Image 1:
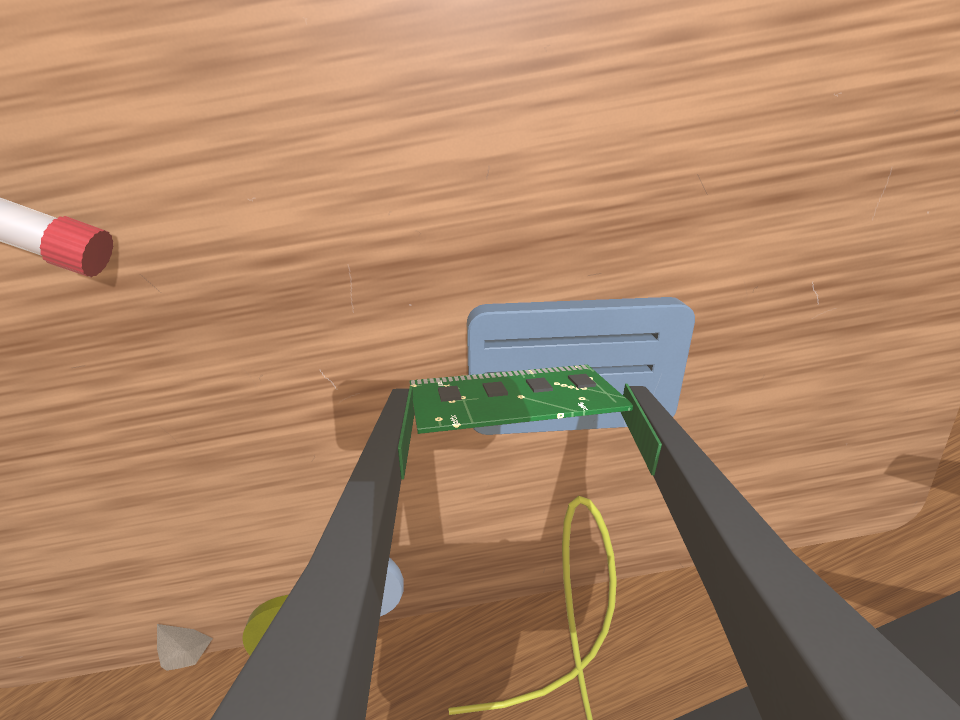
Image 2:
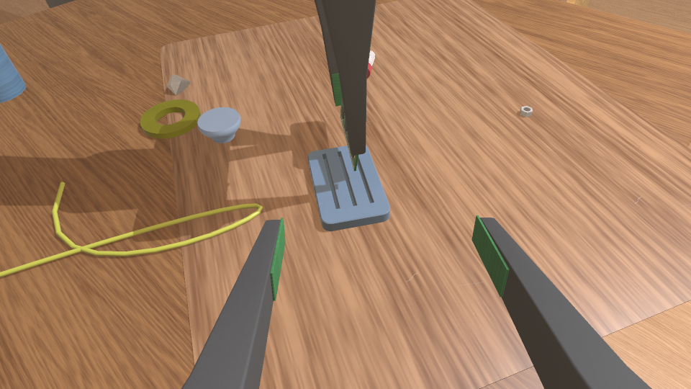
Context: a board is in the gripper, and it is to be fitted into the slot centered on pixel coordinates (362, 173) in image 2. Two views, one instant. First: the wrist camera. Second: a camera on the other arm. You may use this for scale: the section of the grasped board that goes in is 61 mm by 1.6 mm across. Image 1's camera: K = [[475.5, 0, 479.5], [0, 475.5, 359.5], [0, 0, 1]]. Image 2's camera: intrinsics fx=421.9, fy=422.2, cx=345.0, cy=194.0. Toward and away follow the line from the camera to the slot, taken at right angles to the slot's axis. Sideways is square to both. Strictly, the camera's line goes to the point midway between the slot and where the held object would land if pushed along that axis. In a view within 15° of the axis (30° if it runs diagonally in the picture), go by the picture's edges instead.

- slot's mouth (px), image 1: (572, 340)
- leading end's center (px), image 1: (501, 374)
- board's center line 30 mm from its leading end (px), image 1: (527, 414)
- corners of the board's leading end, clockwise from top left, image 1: (412, 379), (584, 364), (584, 368), (412, 384)
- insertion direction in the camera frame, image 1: [-0.08, -0.45, 0.89]
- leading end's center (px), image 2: (347, 142)
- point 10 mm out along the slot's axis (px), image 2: (362, 164)
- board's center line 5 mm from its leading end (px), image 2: (348, 138)
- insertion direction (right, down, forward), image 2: [0.03, 0.69, 0.72]
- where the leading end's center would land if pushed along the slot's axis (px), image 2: (347, 153)
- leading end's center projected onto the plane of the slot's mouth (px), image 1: (497, 359)
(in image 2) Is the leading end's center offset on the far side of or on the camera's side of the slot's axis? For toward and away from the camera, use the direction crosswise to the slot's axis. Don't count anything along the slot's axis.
far side
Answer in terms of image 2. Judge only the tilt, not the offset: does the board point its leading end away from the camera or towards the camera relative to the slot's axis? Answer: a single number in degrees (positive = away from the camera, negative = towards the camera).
6
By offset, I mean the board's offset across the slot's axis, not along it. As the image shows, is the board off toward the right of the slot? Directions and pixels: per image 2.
No
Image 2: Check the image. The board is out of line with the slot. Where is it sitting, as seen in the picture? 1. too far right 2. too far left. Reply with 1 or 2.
2
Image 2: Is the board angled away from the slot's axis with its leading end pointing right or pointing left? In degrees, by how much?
left, 7°
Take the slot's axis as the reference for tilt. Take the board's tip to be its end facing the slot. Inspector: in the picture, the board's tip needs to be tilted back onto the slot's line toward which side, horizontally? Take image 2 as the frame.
Right
